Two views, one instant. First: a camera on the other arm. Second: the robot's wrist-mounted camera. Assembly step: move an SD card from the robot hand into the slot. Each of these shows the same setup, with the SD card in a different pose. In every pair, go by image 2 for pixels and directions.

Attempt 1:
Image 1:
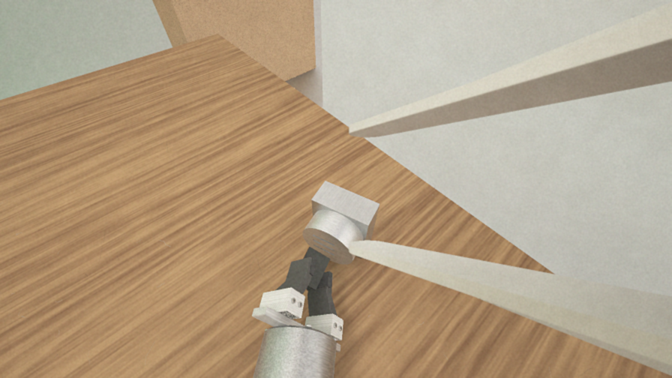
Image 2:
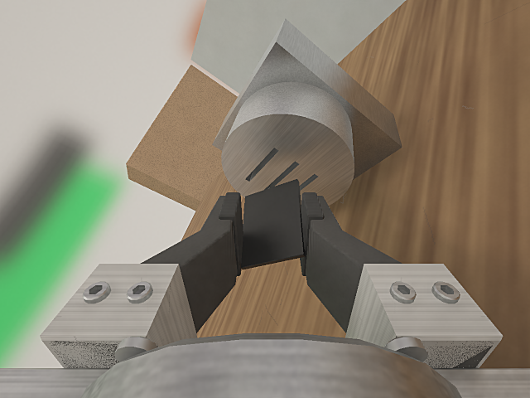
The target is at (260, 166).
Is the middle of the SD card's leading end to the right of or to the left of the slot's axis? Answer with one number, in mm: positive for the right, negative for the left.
7

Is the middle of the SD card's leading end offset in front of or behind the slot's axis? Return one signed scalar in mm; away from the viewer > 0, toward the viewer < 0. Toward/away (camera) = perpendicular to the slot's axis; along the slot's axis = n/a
1

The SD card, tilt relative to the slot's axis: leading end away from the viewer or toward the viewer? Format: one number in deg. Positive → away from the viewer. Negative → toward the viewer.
0

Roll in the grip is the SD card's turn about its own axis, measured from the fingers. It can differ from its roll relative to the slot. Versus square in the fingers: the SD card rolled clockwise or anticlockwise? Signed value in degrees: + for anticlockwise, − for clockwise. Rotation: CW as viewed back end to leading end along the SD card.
28

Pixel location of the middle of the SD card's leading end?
(271, 189)

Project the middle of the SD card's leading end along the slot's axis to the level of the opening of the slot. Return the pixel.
(275, 171)

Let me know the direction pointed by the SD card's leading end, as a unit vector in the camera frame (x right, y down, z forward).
[0.00, -0.80, 0.60]

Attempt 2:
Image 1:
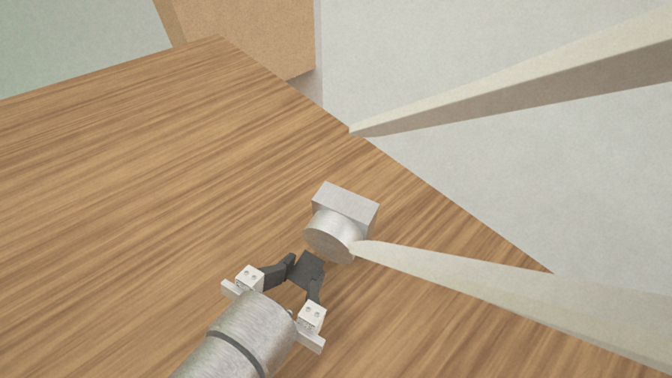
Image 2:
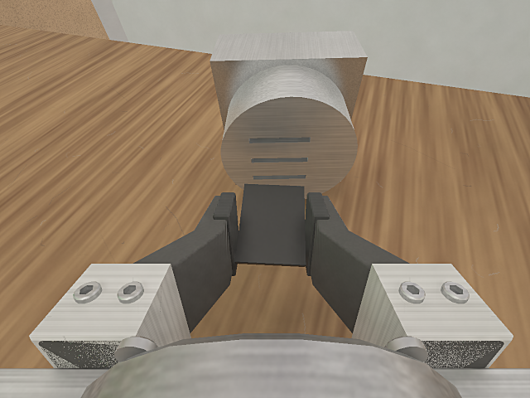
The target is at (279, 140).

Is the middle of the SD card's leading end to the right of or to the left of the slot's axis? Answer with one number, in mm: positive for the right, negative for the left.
-2

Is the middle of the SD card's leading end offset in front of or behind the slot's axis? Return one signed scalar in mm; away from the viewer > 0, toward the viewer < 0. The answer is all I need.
13

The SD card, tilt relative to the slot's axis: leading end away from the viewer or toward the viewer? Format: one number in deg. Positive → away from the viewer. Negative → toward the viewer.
-8

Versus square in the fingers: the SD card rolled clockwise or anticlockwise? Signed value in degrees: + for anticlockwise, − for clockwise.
0

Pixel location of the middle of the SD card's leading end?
(274, 186)

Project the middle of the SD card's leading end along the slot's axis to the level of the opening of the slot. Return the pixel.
(274, 163)

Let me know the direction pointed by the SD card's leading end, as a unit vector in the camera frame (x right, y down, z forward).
[0.05, -0.87, 0.50]

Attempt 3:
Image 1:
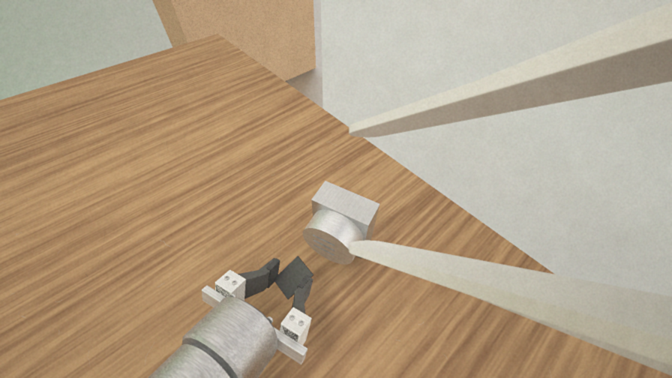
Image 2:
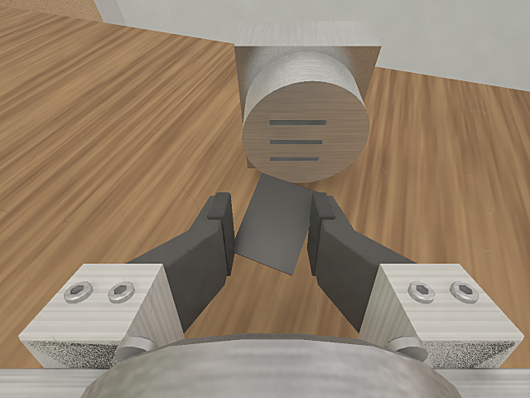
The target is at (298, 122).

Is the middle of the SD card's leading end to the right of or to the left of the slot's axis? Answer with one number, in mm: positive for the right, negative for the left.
-5

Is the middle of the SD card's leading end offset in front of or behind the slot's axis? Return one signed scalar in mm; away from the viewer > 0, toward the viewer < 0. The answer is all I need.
7

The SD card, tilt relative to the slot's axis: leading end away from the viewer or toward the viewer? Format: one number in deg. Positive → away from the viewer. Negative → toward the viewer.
-21

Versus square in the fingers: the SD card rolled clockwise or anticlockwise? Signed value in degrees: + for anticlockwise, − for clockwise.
4

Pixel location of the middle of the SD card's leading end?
(290, 183)

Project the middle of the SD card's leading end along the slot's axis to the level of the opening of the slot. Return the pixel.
(288, 136)

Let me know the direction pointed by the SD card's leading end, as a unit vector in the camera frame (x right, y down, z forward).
[0.36, -0.91, 0.21]
